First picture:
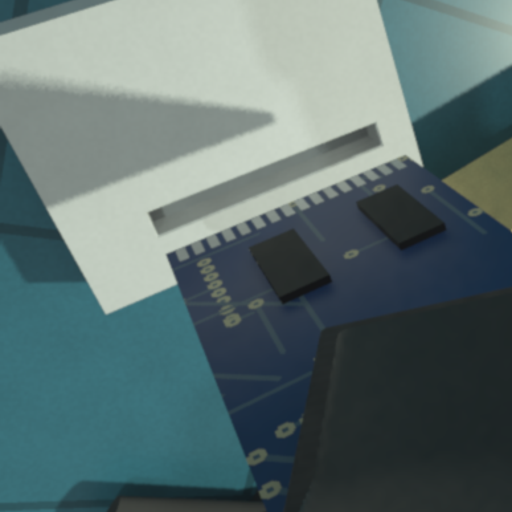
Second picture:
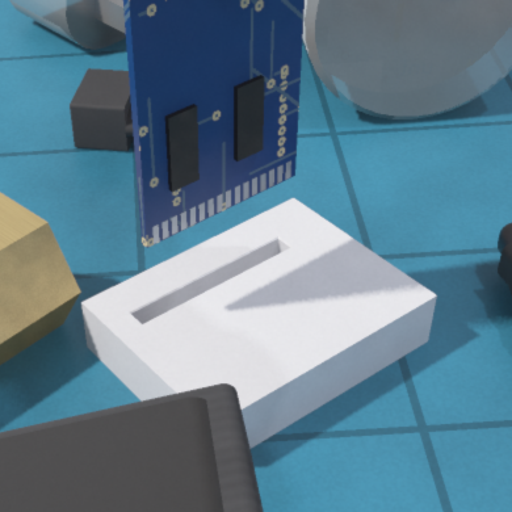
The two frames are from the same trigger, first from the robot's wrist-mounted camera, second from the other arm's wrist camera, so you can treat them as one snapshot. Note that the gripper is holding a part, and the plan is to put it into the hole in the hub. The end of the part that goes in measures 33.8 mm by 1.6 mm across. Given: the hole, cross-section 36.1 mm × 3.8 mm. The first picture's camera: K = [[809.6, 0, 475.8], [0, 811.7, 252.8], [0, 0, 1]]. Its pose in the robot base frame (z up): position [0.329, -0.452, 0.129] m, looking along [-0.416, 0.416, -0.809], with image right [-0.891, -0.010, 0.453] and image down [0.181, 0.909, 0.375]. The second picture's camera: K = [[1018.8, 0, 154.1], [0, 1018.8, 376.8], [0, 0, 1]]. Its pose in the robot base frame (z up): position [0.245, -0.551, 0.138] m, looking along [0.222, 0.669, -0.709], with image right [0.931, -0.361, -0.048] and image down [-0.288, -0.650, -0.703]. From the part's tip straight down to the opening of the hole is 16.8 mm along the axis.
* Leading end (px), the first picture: (292, 206)
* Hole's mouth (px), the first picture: (270, 177)
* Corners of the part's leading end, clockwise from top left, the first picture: (165, 253), (404, 154), (407, 164), (170, 264)
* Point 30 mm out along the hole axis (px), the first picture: (332, 252)
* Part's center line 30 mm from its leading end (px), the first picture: (373, 303)
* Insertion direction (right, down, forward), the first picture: [-0.45, -0.37, 0.81]
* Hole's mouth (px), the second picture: (213, 278)
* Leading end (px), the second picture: (221, 209)
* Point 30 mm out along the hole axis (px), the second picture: (211, 143)
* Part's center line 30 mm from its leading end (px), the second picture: (219, 55)
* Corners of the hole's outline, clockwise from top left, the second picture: (130, 312), (278, 237), (290, 246), (142, 323)
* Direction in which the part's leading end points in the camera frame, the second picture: [0.05, 0.70, 0.71]
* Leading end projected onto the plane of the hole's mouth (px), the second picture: (221, 281)
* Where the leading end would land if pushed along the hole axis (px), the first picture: (262, 169)
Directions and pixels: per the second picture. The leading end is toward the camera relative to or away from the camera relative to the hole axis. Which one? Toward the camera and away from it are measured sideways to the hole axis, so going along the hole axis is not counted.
Toward
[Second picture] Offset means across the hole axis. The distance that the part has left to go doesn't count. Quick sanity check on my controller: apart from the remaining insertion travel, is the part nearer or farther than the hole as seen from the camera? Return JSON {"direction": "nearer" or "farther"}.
{"direction": "nearer"}
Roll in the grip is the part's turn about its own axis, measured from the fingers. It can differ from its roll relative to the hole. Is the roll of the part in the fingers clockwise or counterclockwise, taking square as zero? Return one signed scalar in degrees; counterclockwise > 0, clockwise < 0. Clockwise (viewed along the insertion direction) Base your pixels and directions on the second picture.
-1
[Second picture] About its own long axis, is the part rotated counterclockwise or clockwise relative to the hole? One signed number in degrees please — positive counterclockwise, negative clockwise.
0
